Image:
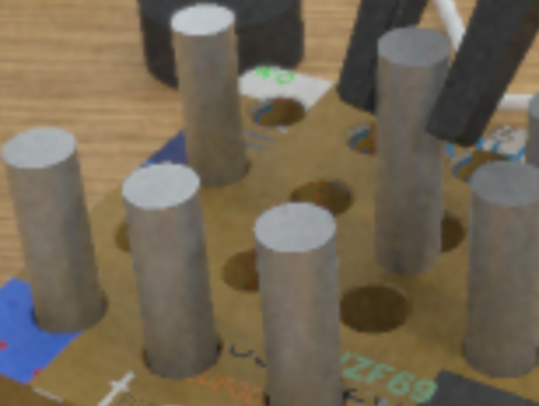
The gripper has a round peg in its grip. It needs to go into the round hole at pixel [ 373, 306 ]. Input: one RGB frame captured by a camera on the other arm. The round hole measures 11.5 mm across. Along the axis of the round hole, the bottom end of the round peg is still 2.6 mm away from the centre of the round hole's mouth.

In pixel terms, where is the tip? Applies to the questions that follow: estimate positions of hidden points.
(406, 252)
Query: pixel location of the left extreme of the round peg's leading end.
(374, 252)
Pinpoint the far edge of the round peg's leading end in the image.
(406, 231)
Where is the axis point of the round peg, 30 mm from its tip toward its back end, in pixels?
(412, 101)
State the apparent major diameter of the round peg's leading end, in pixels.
66 px
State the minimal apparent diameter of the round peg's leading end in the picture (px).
44 px
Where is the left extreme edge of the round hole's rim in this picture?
(337, 306)
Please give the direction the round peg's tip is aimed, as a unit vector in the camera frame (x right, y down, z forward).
[0.00, 0.82, 0.57]
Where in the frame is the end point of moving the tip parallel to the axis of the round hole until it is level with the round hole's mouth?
(407, 265)
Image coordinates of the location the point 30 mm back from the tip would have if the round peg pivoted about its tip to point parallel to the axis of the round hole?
(406, 96)
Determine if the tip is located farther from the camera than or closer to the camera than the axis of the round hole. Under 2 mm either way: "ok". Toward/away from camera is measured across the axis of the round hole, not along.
Farther
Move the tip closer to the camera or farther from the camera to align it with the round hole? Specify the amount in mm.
Closer, 10.1 mm
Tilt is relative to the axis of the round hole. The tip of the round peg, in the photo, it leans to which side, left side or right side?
left
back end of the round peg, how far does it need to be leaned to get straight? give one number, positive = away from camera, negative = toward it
+3°
